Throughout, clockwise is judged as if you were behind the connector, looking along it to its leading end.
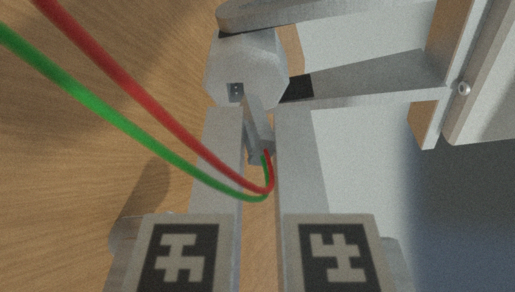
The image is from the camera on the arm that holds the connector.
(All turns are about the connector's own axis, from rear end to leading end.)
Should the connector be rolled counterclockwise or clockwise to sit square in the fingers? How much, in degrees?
Counterclockwise, 21°
